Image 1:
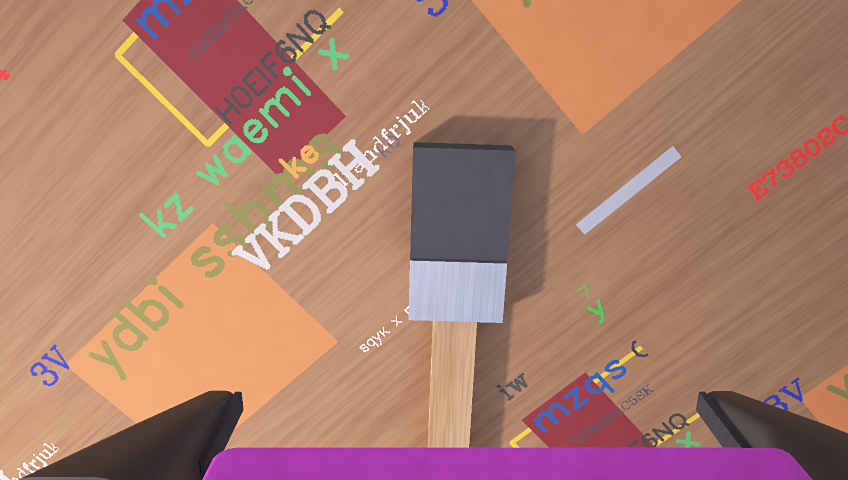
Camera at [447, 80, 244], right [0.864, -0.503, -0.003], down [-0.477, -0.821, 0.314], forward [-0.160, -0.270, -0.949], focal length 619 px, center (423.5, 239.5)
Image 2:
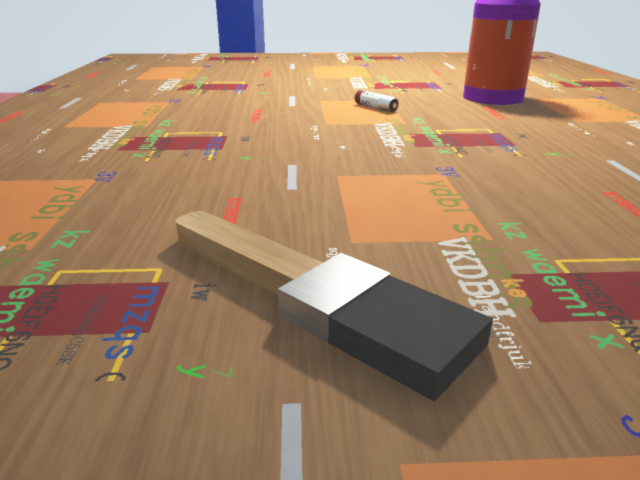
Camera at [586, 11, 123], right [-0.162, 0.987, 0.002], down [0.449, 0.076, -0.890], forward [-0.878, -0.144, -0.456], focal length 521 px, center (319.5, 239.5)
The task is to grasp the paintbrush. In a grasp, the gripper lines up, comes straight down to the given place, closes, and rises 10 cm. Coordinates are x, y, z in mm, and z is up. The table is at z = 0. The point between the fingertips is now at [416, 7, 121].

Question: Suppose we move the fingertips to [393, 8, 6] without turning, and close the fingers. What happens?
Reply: It's held firmly, and lifts cleanly.

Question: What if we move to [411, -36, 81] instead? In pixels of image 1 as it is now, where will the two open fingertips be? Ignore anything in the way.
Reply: [344, 438] and [679, 438]

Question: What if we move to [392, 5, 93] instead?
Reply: [204, 387] and [578, 387]

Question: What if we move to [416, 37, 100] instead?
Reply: [195, 261] and [615, 261]
